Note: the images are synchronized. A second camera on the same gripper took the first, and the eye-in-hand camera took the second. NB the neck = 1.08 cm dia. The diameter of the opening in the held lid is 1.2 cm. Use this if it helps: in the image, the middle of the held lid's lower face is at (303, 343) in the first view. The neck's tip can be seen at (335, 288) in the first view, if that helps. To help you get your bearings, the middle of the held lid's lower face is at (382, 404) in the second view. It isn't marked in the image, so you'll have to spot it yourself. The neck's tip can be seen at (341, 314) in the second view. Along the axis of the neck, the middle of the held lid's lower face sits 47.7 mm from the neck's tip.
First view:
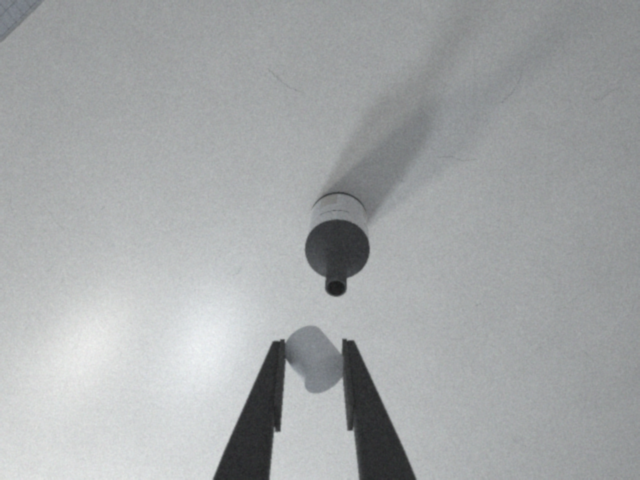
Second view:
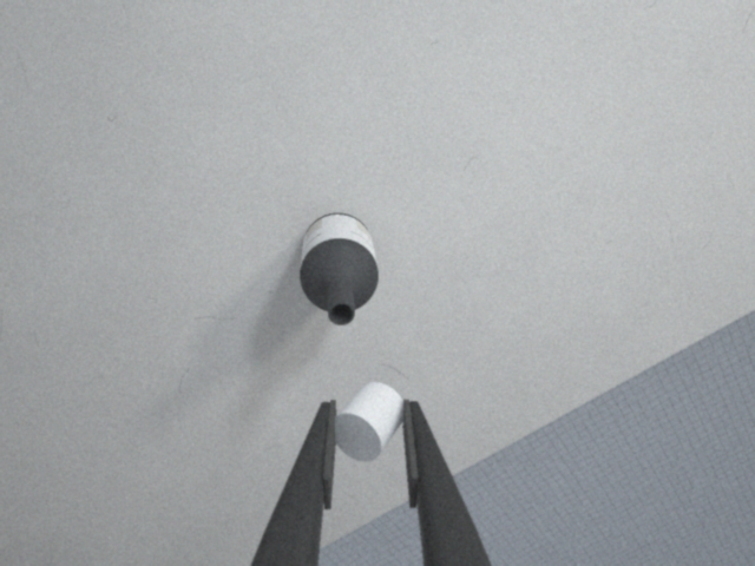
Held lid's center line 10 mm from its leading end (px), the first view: (316, 360)
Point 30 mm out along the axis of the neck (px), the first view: (334, 329)
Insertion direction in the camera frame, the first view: [0.04, -0.49, 0.87]
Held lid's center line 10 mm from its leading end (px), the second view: (367, 423)
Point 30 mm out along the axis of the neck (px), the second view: (343, 355)
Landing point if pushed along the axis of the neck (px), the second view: (370, 329)
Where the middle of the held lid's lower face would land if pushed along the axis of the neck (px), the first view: (312, 273)

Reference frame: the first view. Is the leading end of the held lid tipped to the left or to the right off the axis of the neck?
Left

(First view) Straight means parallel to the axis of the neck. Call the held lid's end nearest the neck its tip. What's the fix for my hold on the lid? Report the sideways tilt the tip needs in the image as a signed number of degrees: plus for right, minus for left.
32°

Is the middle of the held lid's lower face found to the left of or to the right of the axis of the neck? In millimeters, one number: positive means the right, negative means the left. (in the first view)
-11.9

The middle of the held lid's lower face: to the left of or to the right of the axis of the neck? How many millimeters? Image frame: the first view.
11.9 mm left

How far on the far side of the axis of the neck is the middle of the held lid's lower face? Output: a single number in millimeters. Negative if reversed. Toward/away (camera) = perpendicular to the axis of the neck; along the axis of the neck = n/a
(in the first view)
-7.1

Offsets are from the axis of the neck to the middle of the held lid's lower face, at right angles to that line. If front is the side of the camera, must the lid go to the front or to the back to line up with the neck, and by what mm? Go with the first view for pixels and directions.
To the back, 7.1 mm.

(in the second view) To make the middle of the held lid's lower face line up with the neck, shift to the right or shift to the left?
Left

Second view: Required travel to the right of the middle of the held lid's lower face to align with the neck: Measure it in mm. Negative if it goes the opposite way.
-10.8

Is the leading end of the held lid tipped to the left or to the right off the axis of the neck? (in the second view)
Right

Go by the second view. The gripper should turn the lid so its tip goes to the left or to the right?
So the tip goes to the left.
